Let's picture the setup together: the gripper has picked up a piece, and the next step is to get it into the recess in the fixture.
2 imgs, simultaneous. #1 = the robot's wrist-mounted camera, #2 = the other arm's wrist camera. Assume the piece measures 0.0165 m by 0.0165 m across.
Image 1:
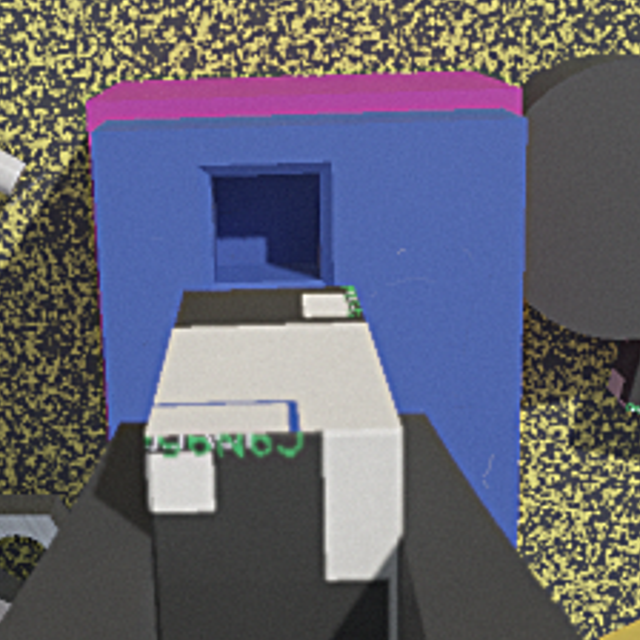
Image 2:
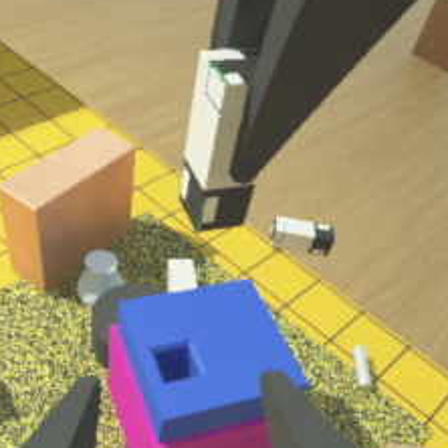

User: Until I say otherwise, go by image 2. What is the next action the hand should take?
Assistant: It's lined up and straight, so push it straight in.
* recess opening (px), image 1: (266, 230)
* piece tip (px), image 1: (270, 369)
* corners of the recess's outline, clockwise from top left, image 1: (209, 177), (319, 174), (321, 282), (214, 286)
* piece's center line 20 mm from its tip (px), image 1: (272, 431)
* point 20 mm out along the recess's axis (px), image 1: (267, 253)
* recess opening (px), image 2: (177, 361)
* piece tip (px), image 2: (210, 213)
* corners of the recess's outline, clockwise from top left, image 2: (154, 350), (189, 343), (202, 372), (166, 381)
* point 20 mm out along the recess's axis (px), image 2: (183, 334)
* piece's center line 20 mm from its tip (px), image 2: (222, 158)
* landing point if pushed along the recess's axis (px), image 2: (177, 361)
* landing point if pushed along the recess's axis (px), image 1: (266, 230)
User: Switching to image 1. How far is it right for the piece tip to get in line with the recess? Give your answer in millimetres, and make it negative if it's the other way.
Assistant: 0
